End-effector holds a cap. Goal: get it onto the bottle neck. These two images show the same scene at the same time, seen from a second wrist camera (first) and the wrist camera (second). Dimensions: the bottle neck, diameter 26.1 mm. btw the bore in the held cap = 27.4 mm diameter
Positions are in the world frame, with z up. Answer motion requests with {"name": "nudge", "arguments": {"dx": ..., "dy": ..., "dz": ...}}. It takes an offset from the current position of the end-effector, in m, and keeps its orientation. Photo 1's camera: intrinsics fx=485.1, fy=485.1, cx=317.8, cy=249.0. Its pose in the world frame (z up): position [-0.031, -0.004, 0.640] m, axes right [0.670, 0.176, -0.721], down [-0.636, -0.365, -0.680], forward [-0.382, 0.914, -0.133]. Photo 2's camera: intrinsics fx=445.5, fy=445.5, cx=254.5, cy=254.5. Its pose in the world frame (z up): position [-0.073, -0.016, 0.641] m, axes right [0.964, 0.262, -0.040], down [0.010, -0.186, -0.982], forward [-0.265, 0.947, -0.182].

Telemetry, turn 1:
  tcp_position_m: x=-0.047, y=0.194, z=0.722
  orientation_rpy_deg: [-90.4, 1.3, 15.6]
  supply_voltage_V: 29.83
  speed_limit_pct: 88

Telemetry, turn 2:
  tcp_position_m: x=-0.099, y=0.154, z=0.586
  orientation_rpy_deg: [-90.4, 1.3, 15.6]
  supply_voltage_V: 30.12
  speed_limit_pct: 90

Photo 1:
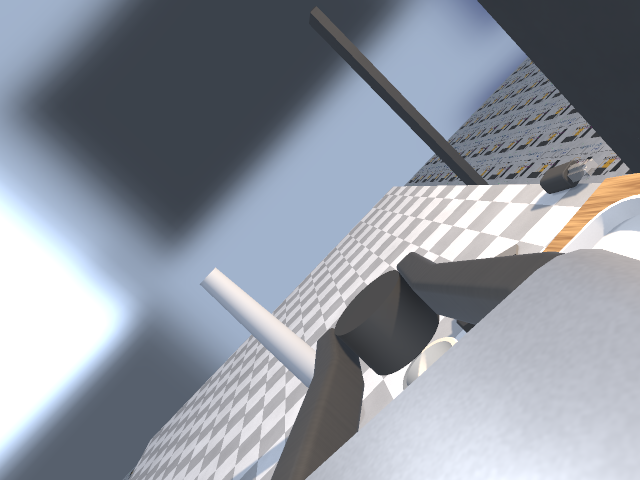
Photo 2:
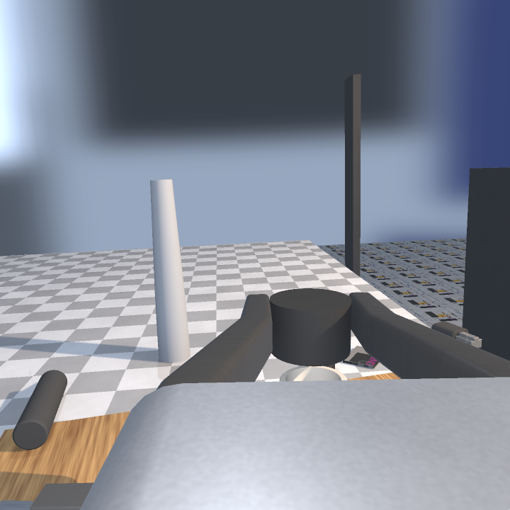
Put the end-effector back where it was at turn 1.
{"name": "nudge", "arguments": {"dx": 0.052, "dy": 0.040, "dz": 0.136}}

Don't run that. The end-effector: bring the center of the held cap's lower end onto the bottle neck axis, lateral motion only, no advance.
{"name": "nudge", "arguments": {"dx": 0.002, "dy": -0.005, "dz": 0.000}}
